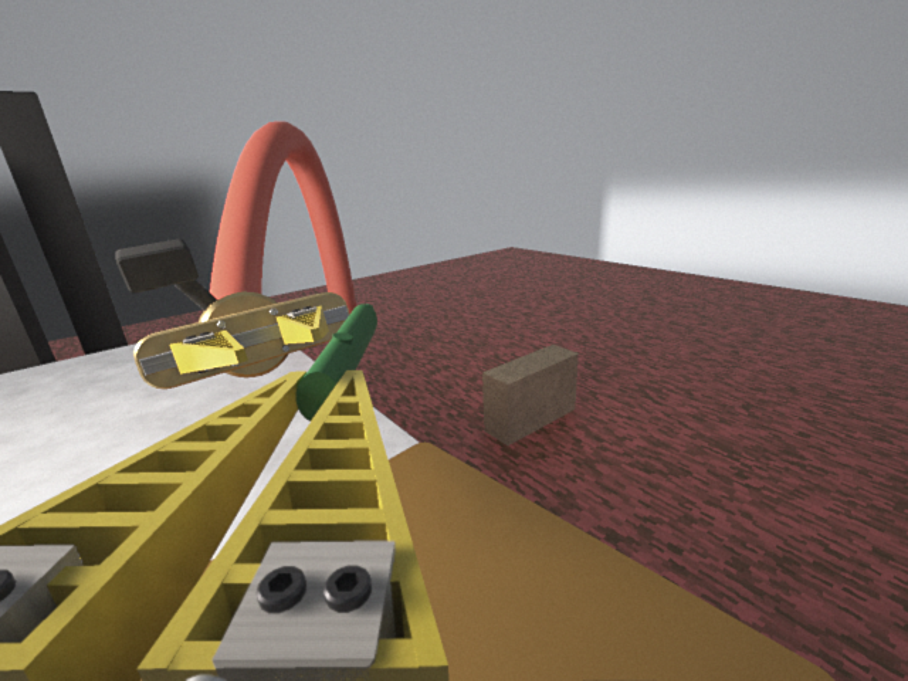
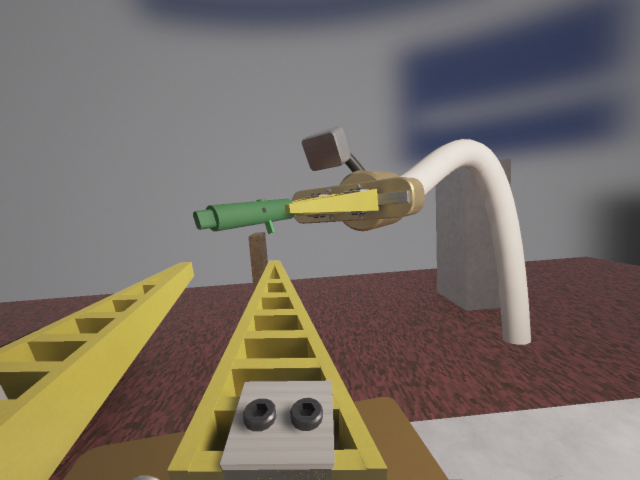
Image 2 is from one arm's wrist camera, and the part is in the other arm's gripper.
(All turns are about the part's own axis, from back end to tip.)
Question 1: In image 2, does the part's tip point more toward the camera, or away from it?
toward
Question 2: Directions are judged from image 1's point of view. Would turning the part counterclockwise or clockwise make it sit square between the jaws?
counterclockwise
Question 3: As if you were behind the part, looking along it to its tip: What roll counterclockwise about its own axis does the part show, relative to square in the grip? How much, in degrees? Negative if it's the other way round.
-12.9
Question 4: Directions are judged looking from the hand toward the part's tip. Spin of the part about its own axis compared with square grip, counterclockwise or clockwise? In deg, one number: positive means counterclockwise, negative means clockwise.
-12.9
